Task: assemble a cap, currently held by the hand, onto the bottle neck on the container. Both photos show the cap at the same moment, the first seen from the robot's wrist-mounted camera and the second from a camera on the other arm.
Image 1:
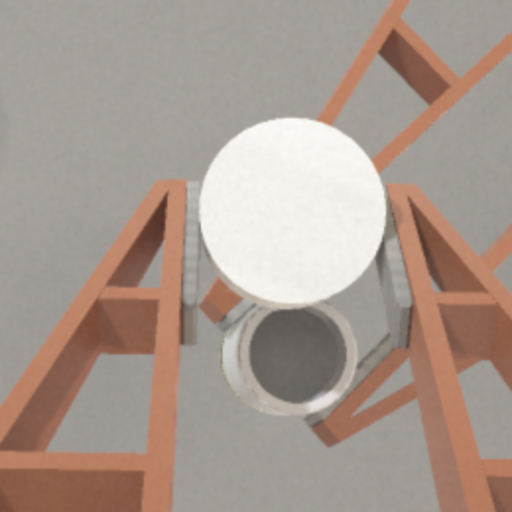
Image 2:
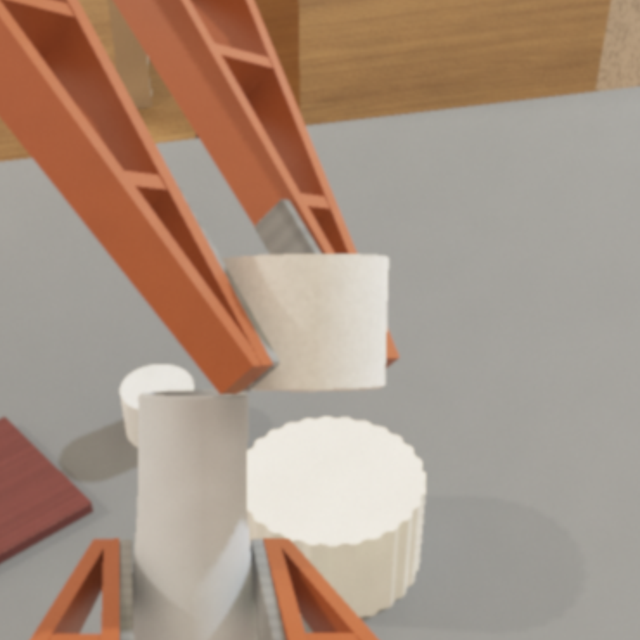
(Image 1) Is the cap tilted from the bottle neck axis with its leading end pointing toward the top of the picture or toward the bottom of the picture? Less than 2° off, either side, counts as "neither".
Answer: neither

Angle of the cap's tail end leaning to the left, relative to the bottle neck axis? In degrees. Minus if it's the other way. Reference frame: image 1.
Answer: 0.0

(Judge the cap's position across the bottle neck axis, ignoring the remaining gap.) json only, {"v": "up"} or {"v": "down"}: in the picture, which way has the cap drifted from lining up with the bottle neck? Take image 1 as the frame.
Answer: {"v": "up"}

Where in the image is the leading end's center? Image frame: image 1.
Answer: [284, 224]

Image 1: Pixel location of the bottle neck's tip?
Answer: [297, 353]

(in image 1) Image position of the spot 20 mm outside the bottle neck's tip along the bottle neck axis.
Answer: [309, 352]

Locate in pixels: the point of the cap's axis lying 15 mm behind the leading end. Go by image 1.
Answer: [292, 210]

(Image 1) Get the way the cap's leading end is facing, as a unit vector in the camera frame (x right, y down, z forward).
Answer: [-0.01, 0.16, 0.99]

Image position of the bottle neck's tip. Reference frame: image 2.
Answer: [192, 393]

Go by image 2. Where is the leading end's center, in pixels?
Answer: [298, 386]

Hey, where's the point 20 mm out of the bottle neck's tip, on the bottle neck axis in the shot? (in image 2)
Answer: [193, 245]

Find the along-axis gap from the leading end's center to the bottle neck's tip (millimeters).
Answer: 1.5 mm

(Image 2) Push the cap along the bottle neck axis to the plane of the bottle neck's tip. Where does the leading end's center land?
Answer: [298, 397]

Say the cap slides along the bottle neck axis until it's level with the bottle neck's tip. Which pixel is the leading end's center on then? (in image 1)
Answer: [283, 225]
